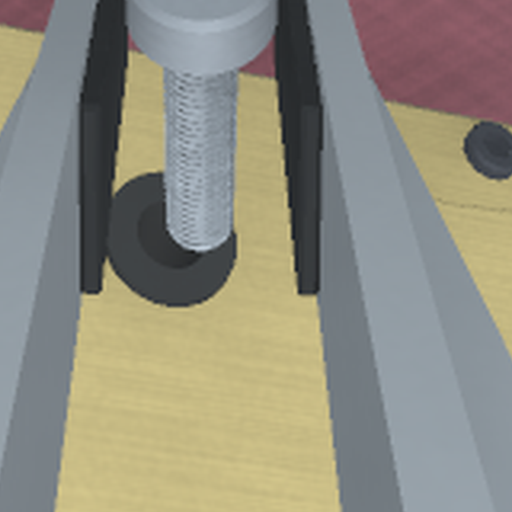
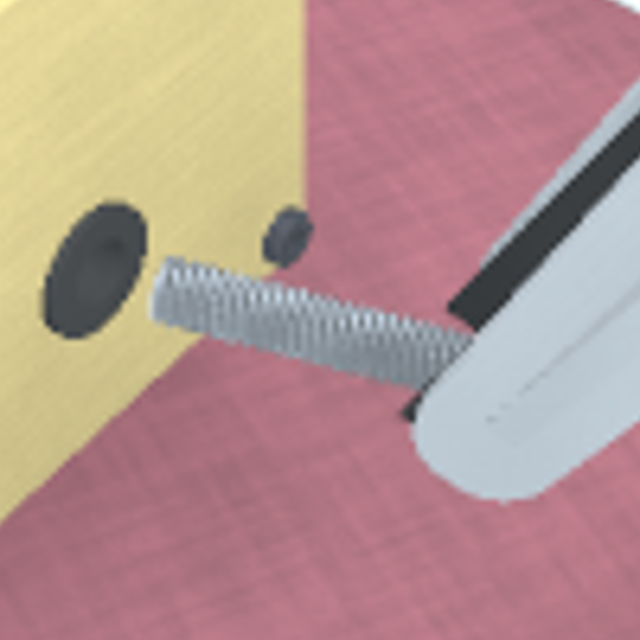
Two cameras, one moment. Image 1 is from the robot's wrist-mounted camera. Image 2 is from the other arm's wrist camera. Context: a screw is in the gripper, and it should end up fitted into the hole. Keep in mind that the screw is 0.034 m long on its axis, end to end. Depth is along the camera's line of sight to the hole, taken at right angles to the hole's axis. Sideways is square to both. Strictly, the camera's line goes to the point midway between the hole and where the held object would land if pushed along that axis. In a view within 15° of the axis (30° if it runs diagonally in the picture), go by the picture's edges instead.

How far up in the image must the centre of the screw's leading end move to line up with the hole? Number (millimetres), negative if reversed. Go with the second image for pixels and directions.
-1.4
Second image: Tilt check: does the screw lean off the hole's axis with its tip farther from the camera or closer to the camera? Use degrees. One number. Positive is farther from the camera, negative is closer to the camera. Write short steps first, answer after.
If it were straight, the screw would be seen about 62° from end-on
It's seen about 74° from end-on
Its tail end leans 74 - 62 = 12° farther from the camera, so its tip points closer to the camera
=> -12
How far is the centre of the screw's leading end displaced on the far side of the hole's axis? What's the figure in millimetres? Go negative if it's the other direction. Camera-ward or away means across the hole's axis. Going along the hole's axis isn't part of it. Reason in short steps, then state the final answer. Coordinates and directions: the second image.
The second image: tip at [162, 288], hole at [100, 273]
The first image: tip at [199, 221], hole at [171, 234]
Let g be the gap along the axis, d the offset away from the second image's camera, and s the offset downward in the second image
s ≈ -1.4 mm
In the second image it looks 5.1 mm out along the axis: 0.87 g + 0.5 d = 5.1
In the first image it looks 1.6 mm across the axis (right is positive): -0.89 d + 0.45 s = 1.6
Solving: g = 7.3 mm, d = -2.5 mm
=> -2.5
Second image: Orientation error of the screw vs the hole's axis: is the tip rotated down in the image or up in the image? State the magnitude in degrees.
down, 14°
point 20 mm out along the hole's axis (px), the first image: [243, 110]
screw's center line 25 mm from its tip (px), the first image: [201, 39]
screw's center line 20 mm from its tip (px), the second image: [392, 349]
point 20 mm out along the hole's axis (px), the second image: [287, 377]
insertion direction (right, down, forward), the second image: [-0.78, -0.48, 0.41]
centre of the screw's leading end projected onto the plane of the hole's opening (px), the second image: [95, 252]
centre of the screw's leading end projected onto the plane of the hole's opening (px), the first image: [175, 263]
